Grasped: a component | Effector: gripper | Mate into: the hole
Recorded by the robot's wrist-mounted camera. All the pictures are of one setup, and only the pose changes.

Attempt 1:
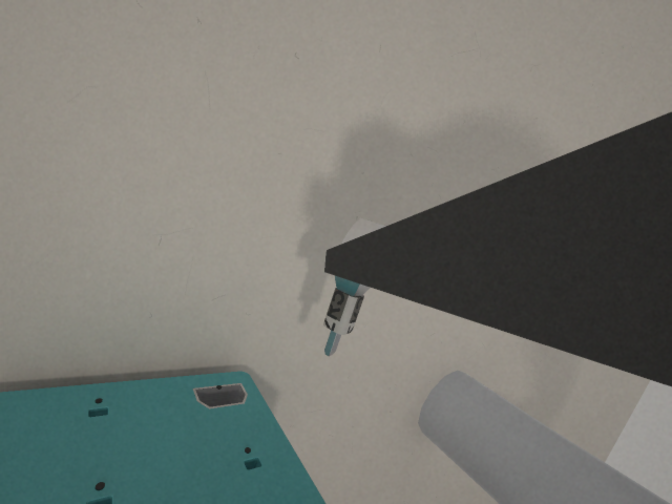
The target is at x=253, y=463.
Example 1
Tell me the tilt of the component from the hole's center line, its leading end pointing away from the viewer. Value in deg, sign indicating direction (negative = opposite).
-2
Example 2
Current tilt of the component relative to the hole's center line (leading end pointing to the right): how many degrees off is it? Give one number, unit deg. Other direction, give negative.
0
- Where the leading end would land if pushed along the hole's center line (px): x=306, y=419

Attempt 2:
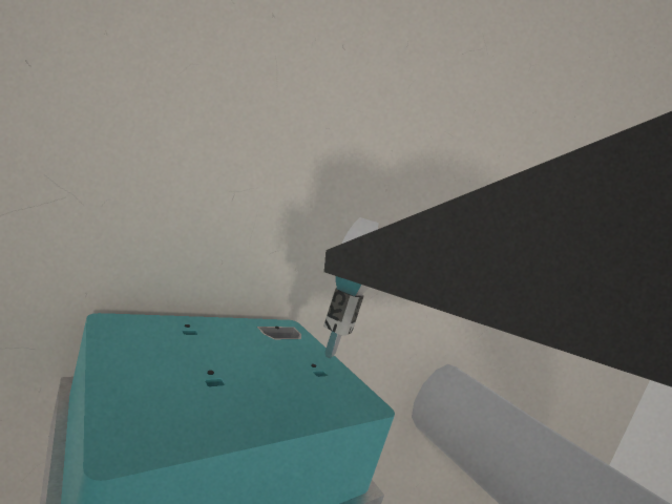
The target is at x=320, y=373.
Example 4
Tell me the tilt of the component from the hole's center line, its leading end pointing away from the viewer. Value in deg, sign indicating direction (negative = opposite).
-2
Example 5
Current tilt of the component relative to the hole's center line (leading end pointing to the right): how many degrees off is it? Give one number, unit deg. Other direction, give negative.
0
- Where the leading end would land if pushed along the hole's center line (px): x=323, y=374

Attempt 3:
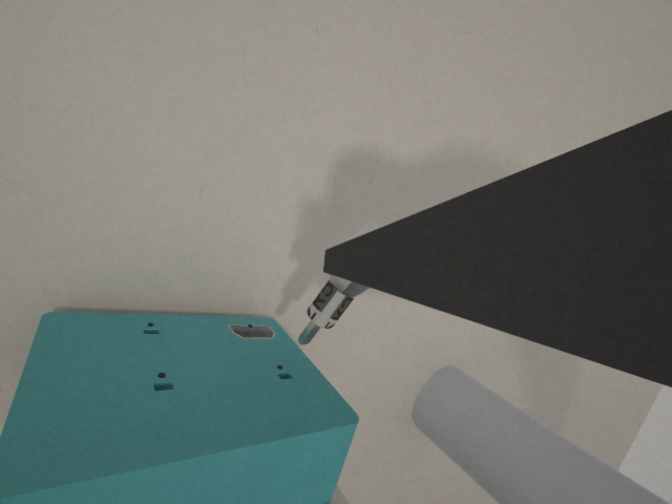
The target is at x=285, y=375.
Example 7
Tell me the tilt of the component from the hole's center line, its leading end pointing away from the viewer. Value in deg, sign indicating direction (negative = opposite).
-2
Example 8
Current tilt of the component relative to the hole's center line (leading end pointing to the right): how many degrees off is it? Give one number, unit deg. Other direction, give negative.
-19
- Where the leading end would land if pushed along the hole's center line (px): x=294, y=366

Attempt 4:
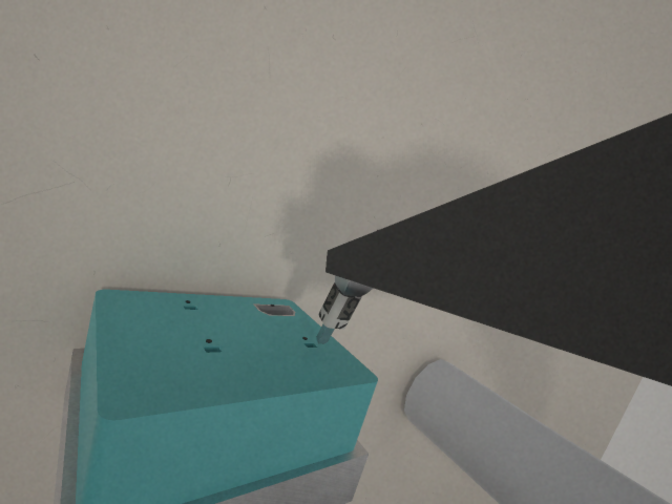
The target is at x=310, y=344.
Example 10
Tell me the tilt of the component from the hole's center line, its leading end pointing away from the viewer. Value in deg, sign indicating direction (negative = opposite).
10
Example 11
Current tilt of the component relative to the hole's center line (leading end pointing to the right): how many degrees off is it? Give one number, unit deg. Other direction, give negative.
-9
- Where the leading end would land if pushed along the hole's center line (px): x=318, y=349

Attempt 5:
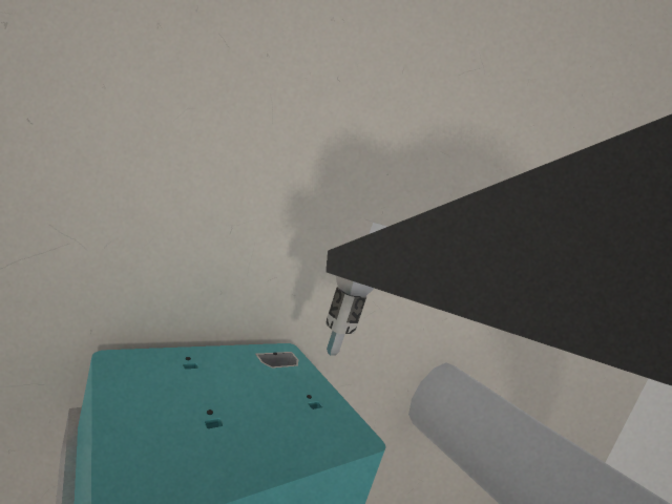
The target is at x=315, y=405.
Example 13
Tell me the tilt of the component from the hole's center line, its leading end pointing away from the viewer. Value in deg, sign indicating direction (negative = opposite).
0
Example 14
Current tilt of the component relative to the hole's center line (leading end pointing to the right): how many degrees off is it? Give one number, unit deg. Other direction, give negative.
0
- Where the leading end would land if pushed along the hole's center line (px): x=315, y=405

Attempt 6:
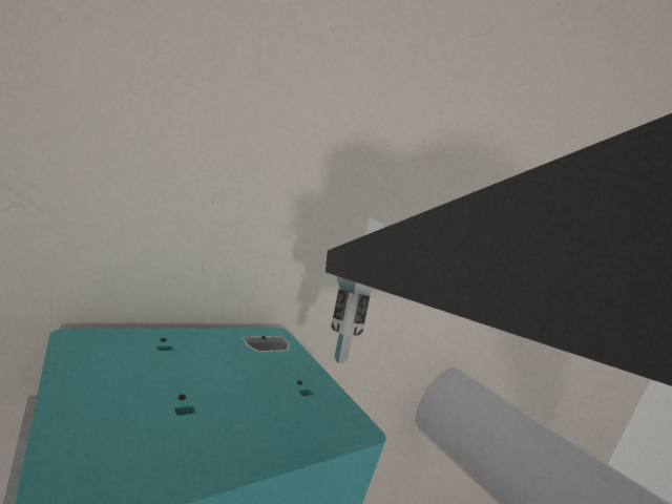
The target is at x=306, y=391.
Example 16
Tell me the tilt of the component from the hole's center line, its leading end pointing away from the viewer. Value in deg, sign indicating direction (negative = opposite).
-11
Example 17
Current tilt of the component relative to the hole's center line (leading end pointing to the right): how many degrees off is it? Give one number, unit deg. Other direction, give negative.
6
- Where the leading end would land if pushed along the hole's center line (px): x=331, y=388

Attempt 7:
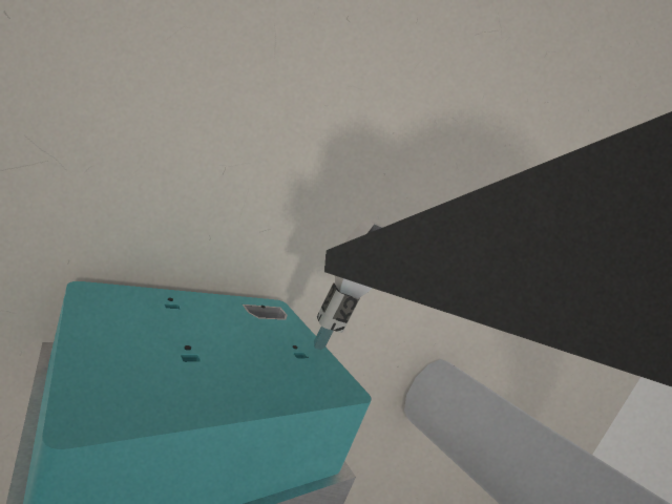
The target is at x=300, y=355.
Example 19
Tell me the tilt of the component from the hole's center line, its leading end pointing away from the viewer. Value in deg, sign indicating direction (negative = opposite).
1
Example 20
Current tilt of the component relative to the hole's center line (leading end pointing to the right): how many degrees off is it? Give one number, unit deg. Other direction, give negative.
-5
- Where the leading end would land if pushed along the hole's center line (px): x=315, y=354

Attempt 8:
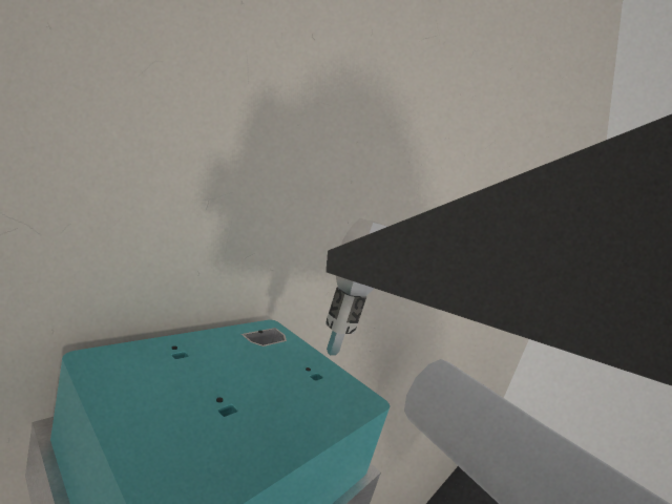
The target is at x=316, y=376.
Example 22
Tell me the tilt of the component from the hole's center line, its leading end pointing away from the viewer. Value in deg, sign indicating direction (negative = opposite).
-1
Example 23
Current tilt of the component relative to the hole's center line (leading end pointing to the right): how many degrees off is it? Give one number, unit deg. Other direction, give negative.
-1
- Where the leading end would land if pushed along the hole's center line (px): x=323, y=381
